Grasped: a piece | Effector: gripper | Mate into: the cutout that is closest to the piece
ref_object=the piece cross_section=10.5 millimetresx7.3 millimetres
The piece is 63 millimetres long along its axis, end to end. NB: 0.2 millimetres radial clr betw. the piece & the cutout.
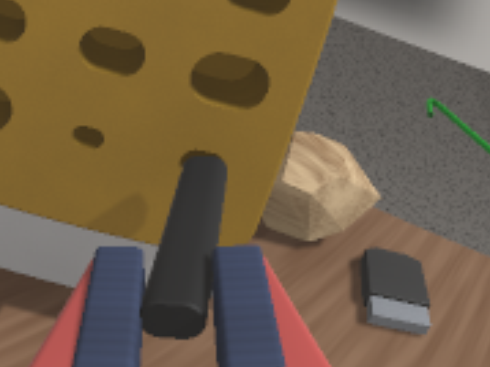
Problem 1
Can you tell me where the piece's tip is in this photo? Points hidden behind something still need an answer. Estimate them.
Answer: (205, 169)
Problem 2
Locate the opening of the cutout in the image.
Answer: (202, 165)
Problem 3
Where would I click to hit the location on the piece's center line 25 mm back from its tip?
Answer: (195, 216)
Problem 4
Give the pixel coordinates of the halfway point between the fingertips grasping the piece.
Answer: (178, 274)
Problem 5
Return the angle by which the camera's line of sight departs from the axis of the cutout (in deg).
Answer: 28°
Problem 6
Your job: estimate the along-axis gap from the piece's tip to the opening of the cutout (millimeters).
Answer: 3.8 mm
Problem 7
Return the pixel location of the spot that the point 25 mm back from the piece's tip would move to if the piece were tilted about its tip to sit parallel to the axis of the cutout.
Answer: (213, 226)
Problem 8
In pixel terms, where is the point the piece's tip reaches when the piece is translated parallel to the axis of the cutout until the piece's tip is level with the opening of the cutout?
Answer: (204, 162)
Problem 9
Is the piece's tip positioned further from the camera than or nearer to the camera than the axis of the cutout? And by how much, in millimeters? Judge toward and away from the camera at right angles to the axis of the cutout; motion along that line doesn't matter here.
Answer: Nearer, 0.7 mm
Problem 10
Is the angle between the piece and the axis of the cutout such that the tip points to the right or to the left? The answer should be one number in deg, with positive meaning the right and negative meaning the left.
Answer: 7
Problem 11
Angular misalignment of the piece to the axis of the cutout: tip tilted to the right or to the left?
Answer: Right
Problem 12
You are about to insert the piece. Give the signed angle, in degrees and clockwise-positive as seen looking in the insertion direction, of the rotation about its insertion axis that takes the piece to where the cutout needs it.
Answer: +17°
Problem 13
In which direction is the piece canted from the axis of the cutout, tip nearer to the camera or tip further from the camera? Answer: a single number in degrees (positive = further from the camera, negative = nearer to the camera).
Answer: 6
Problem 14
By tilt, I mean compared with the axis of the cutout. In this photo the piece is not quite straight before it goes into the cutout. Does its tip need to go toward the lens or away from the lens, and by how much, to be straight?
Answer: Toward the lens, 6°
